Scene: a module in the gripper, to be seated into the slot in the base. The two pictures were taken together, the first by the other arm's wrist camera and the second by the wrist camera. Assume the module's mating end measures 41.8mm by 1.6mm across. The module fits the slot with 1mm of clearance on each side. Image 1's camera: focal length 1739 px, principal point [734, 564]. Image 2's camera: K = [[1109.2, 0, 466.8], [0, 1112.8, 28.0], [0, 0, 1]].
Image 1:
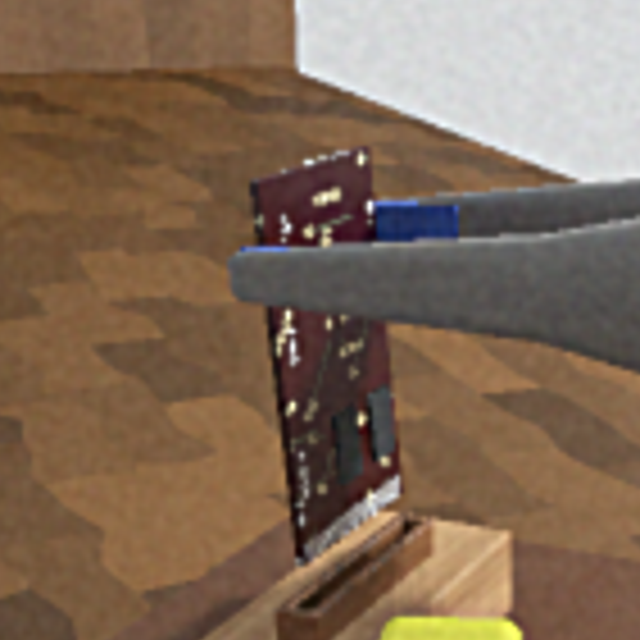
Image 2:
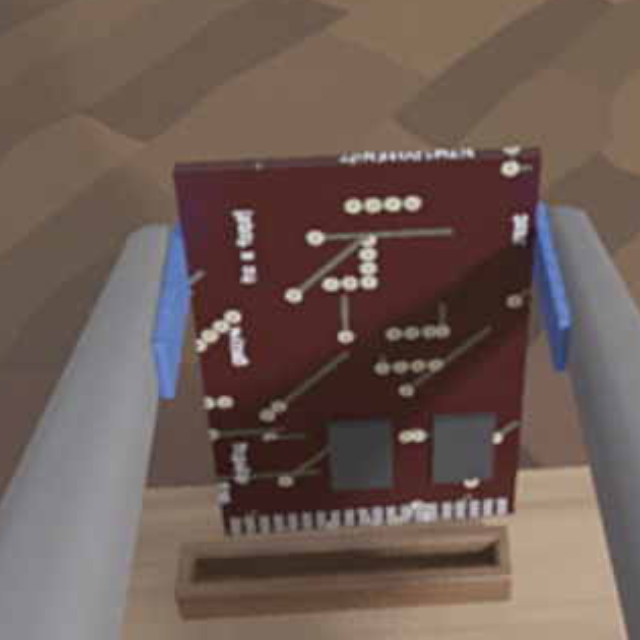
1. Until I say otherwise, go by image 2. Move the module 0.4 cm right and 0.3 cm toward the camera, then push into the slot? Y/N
No. That move goes the wrong way. Tilt the module's top 5.3° toward the camera, pivoting on its leading end. Roll it 2.0° clockwise, as seen from its top. Move the module 0.4 cm left and 0.3 cm toward the camera. Then push it straight in.
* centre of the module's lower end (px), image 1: [353, 528]
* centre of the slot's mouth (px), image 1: [359, 560]
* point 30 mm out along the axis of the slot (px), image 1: [354, 404]
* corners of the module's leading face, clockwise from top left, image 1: [297, 567], [395, 492], [403, 493], [306, 567]
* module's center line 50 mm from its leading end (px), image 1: [323, 257]
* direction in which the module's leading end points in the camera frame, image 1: [0.03, 0.94, 0.35]
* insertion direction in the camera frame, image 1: [-0.06, 0.92, 0.39]
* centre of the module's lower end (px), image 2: [371, 521]
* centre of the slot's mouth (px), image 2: [345, 559]
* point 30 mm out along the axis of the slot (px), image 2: [332, 440]
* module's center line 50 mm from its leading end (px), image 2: [363, 265]
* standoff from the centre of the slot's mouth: 0.4 cm
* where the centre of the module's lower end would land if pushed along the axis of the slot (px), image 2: [372, 537]
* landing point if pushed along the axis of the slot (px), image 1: [354, 550]

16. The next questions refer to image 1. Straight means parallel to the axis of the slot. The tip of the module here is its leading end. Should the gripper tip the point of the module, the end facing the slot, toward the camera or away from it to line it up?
Away from it

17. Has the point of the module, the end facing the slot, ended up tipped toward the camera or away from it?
Toward the camera
